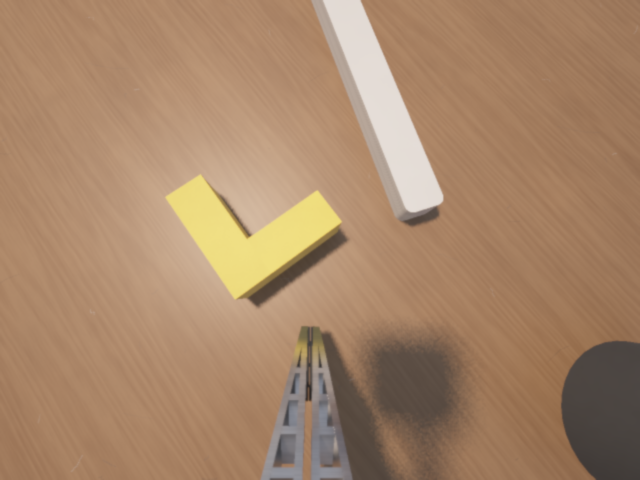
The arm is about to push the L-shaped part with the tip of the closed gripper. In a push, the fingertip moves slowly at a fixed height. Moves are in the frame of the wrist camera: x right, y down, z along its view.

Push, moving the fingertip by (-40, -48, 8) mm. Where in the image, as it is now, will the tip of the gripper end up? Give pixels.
(239, 245)

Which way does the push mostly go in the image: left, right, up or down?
up

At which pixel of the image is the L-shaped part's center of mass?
(253, 237)

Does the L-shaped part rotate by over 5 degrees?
Yes

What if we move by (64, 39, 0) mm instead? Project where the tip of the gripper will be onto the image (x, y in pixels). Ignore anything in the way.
(429, 409)

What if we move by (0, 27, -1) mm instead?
(310, 385)

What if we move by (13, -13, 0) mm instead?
(333, 312)
